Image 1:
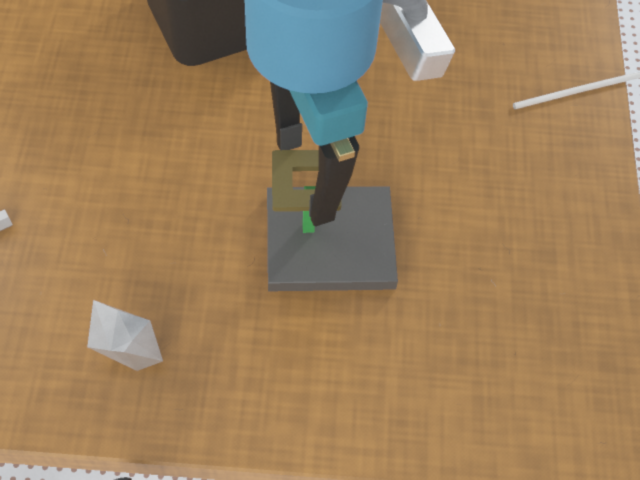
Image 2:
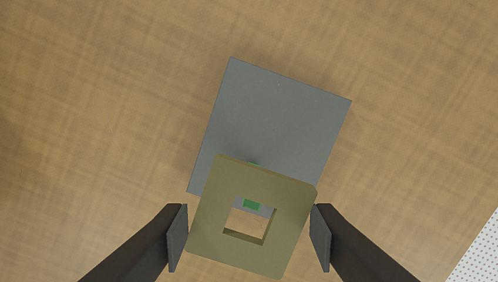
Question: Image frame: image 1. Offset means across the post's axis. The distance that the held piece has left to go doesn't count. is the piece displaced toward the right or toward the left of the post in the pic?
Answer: toward the left
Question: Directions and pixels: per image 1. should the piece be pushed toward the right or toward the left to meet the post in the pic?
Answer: toward the right
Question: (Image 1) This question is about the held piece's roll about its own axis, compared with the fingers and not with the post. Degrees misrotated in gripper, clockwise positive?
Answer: +19°
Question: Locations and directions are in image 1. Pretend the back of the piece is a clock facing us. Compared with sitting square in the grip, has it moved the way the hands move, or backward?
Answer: It has moved the way the hands move, 19°.
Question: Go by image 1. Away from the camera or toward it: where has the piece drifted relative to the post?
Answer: Away from it
